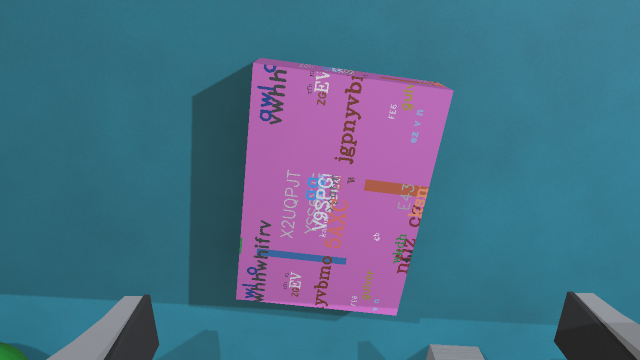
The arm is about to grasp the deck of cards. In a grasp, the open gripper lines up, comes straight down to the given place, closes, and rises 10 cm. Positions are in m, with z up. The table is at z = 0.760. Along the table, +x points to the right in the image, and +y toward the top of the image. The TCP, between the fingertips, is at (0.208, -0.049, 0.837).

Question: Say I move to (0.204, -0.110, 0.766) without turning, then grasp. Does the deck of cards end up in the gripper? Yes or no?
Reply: No
